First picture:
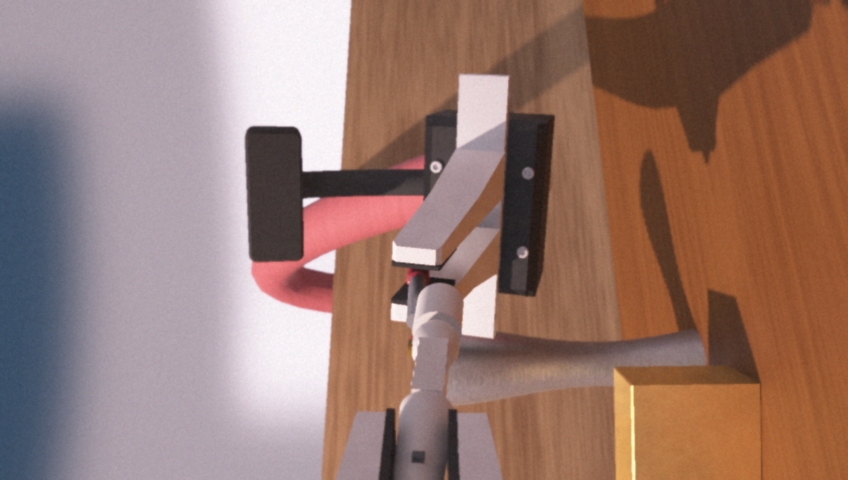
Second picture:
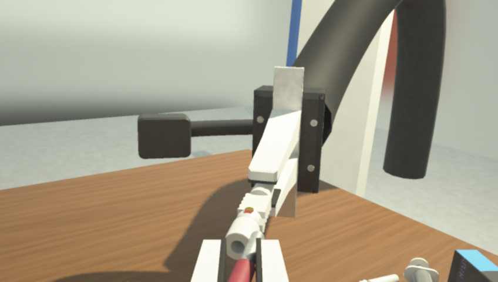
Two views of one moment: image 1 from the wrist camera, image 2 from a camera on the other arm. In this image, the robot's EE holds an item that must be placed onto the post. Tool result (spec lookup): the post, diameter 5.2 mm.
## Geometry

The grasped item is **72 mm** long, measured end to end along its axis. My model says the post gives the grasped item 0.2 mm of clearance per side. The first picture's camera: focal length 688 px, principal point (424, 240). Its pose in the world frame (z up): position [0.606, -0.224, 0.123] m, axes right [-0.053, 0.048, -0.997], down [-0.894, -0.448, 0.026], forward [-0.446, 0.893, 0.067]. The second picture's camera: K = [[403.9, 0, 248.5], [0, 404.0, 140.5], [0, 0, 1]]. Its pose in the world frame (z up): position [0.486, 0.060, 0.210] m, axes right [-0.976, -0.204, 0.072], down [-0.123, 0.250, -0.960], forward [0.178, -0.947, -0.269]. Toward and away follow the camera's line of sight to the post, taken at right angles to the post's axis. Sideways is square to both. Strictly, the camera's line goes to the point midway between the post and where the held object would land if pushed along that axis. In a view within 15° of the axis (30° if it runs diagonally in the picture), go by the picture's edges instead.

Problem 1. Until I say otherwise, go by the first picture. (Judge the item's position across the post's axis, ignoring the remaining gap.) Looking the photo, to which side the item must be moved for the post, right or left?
Left

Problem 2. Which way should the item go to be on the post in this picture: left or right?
left

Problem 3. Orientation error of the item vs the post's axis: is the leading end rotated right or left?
Right

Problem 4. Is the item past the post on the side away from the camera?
No

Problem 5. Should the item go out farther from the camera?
Yes

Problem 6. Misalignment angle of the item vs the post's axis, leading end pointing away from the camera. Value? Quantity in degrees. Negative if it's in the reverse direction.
-1

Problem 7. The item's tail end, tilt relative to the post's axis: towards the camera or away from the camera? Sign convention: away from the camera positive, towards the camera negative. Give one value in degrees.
1

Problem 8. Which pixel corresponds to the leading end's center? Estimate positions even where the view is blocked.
(440, 302)

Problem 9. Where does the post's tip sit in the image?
(415, 321)

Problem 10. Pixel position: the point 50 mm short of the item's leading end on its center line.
(423, 442)

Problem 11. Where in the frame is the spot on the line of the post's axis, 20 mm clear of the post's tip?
(413, 367)

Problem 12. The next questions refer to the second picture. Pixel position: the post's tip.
(257, 237)

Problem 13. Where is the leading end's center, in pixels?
(237, 247)

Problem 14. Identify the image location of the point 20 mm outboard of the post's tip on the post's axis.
(266, 215)

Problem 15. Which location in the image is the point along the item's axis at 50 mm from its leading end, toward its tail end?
(262, 192)

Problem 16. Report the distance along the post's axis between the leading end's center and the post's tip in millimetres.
3.2 mm

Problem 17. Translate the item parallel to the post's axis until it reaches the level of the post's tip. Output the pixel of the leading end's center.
(235, 251)

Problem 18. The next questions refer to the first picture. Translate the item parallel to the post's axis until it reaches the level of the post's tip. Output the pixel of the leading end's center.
(440, 295)

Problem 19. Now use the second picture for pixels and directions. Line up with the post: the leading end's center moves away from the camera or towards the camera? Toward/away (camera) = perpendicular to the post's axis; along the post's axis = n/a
Towards

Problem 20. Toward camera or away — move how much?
9.0 mm toward the camera.

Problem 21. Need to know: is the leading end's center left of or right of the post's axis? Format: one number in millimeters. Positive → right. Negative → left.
-5.2
